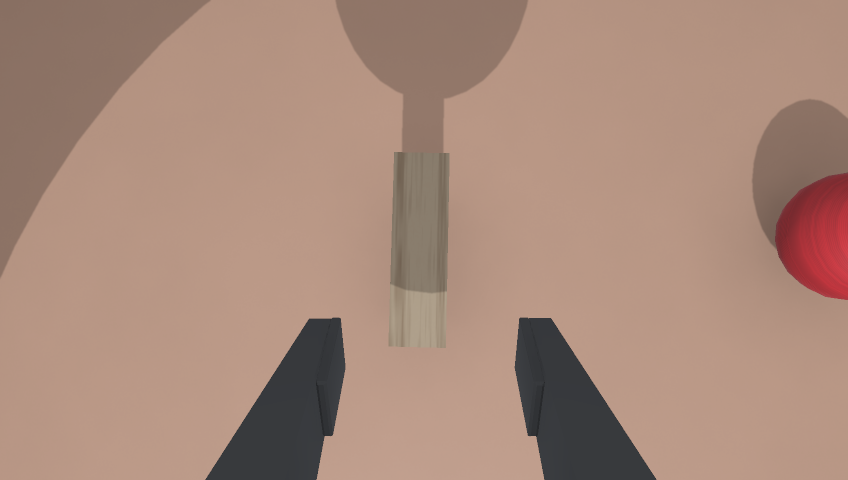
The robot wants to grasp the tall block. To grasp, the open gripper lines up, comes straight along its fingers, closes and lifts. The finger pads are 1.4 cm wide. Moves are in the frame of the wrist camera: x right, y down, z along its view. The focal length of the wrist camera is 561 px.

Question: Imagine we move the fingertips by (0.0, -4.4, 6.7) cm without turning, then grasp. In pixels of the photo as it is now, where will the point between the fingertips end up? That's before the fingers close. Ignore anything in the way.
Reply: (426, 173)

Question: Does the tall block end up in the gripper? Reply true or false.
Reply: true

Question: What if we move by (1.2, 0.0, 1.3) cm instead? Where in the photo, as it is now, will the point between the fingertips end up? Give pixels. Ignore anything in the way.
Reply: (480, 332)

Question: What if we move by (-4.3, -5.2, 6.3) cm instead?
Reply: (295, 148)

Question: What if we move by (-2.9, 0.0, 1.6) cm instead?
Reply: (311, 330)

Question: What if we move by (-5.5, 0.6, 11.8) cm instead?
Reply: (297, 306)

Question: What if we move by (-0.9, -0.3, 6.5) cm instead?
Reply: (399, 298)

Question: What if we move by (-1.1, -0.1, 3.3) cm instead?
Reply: (388, 316)

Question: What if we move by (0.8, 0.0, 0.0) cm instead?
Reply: (469, 342)
